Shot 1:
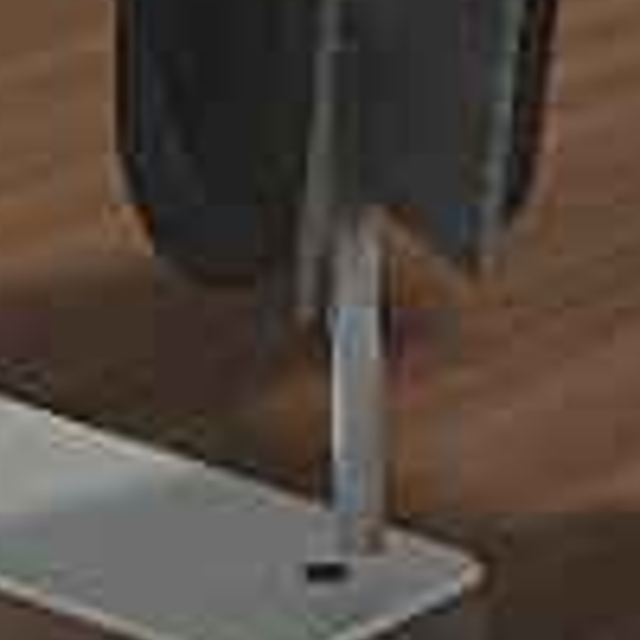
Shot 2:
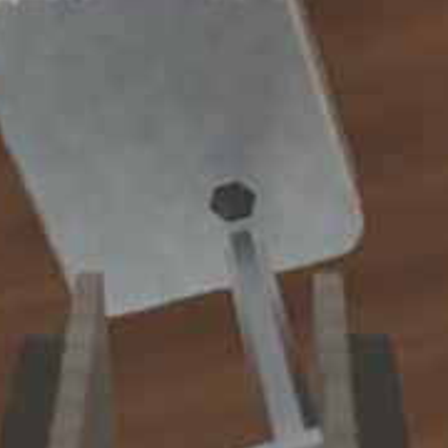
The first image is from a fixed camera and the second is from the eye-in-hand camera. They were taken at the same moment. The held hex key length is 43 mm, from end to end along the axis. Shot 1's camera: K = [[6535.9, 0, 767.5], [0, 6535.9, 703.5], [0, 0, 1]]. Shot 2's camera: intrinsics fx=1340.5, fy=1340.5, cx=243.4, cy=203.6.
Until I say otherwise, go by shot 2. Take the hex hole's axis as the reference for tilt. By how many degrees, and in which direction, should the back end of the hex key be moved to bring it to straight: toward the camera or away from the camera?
10.8°, away from the camera
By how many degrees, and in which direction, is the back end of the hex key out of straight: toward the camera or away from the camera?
10.8°, toward the camera
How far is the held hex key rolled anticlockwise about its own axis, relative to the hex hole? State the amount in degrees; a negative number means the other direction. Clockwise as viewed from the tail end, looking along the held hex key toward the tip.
-1.2
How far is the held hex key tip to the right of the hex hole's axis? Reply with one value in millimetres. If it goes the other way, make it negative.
1.0
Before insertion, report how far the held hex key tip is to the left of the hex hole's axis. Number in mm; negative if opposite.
-1.0
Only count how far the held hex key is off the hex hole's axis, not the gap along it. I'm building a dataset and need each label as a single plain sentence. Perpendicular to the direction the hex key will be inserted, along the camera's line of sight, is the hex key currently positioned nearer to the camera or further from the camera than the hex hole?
It is positioned further from the camera.
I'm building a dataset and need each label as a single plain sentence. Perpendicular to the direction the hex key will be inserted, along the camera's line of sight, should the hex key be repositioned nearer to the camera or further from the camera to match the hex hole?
It should be repositioned nearer to the camera.
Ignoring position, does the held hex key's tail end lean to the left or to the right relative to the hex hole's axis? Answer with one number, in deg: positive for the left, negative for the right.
-4.5
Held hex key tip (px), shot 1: (360, 553)
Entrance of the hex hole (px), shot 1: (326, 572)
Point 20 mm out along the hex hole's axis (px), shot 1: (329, 336)
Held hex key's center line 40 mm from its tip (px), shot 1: (347, 45)
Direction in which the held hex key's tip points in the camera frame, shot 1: [0.01, 0.97, 0.23]
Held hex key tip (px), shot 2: (244, 246)
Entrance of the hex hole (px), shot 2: (232, 202)
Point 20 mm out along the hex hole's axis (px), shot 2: (232, 321)
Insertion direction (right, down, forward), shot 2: [-0.01, -0.48, 0.88]
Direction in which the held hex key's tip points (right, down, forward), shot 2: [-0.08, -0.30, 0.95]
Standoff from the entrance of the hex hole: 2.6 mm
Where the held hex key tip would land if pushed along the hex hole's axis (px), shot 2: (244, 232)
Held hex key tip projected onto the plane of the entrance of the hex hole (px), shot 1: (360, 584)
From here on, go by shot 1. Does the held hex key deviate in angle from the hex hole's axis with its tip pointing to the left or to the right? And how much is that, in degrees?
Right, 2.3°
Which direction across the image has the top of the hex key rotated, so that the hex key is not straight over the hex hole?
Left
